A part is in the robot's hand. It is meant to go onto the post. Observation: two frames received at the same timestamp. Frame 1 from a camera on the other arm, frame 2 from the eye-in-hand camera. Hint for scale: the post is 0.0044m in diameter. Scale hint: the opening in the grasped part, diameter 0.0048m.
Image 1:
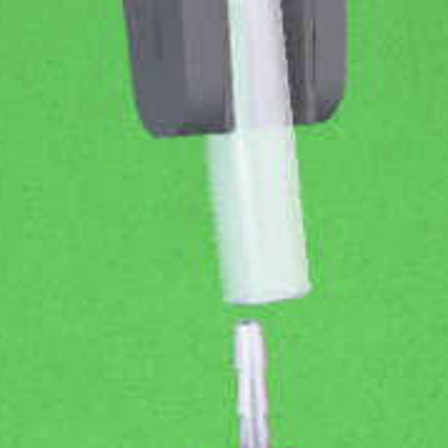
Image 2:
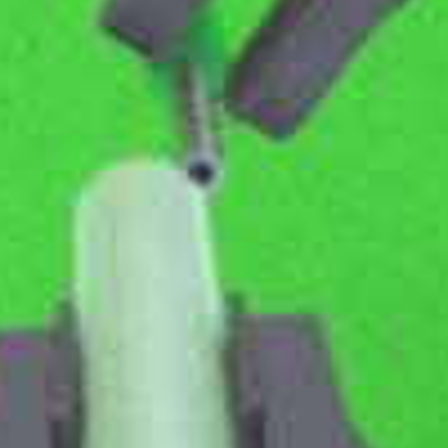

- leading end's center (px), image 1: x=266, y=298
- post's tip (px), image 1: x=247, y=322
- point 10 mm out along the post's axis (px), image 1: x=242, y=235
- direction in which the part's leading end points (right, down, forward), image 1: [0.14, 0.95, 0.29]
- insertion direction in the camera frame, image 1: [0.08, 0.93, 0.35]
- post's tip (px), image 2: x=201, y=173
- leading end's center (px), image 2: x=140, y=214
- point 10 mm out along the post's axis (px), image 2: x=208, y=227
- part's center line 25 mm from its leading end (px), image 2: x=155, y=399
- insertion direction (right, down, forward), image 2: [0.03, -0.47, 0.88]
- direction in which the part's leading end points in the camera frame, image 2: [0.01, -0.54, 0.84]
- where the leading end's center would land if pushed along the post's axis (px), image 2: x=139, y=205
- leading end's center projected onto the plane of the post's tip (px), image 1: x=267, y=312
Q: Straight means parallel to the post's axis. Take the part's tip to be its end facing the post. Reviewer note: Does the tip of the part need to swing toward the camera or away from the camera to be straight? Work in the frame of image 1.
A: The tip needs to swing 3° away from the camera.
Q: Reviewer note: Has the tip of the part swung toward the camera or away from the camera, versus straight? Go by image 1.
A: The tip has swung 3° toward the camera.
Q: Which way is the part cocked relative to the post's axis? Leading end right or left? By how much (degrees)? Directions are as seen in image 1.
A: right, 4 deg
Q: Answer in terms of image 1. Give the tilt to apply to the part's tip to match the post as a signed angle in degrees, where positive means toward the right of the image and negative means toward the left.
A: -4°
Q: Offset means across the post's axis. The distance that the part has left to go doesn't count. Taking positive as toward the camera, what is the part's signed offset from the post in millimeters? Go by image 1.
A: -5.1 mm
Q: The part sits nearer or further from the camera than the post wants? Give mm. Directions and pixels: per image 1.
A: Further, 5.1 mm.
